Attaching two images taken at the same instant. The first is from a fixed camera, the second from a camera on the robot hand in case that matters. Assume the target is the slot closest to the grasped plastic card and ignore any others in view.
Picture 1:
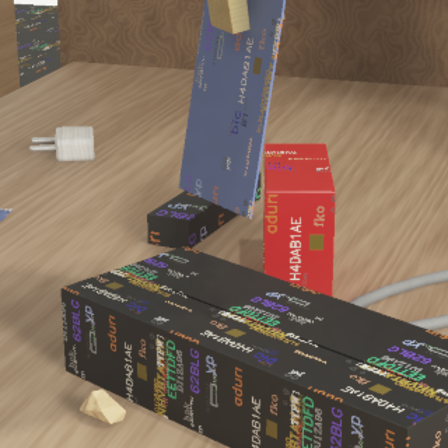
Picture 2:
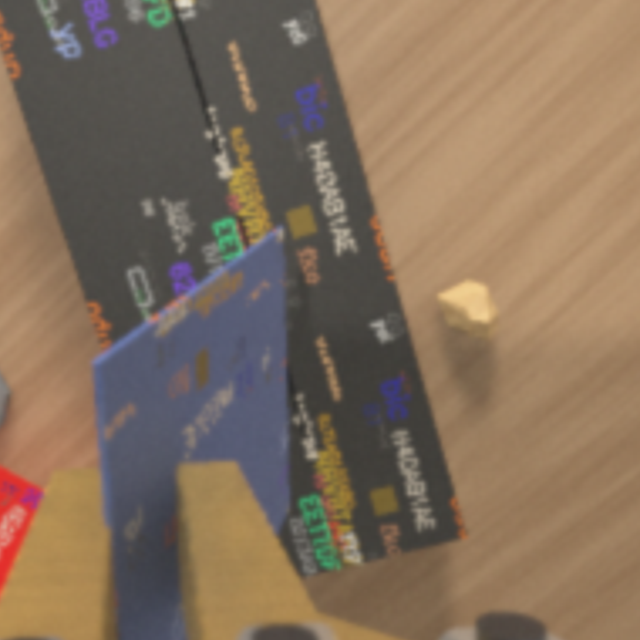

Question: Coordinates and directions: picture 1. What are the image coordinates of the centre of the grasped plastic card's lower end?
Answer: (213, 202)

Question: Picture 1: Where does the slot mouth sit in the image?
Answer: (218, 307)

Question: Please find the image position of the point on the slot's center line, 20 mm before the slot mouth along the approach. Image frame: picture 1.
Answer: (218, 259)

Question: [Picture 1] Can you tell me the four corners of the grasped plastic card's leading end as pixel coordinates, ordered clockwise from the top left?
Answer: (179, 188), (181, 188), (249, 218), (247, 218)

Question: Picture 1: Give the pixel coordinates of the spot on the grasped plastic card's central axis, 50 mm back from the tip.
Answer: (233, 68)

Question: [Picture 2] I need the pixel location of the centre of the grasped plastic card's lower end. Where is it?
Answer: (284, 373)

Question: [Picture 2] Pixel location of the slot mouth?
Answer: (273, 330)

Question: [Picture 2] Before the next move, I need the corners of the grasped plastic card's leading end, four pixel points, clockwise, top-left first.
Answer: (278, 235), (283, 235), (289, 501), (284, 501)

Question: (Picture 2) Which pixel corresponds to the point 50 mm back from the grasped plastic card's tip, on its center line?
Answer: (210, 479)

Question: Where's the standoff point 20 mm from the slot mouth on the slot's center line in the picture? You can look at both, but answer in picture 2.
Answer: (273, 348)

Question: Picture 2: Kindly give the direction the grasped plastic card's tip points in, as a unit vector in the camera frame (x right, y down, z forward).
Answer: [0.31, -0.25, 0.92]

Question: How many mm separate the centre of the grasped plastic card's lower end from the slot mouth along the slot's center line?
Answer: 43.1 mm

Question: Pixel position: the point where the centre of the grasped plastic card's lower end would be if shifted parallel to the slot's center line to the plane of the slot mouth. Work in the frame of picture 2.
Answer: (283, 327)

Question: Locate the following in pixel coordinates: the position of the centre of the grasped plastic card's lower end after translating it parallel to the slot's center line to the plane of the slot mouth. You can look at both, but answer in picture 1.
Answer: (214, 309)

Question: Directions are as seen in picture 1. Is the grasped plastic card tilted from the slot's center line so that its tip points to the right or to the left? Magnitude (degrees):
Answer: left, 9°

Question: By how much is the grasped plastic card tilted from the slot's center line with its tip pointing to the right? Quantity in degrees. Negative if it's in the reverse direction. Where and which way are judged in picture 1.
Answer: -9

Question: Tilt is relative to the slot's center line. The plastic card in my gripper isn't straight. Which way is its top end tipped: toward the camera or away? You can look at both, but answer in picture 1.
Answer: Away from the camera.

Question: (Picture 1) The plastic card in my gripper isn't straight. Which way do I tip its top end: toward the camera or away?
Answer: Toward the camera.

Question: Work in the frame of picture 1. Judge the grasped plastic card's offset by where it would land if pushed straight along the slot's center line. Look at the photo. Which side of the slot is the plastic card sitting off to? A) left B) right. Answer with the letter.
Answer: A

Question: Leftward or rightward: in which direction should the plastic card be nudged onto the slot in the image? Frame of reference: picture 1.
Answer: Rightward

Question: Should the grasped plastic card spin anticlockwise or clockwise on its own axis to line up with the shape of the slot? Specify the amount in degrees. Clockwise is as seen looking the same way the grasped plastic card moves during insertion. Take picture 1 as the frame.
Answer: anticlockwise, 16°

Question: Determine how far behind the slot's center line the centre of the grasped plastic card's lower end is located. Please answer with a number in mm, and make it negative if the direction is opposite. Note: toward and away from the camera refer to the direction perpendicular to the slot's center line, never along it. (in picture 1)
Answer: -1.5
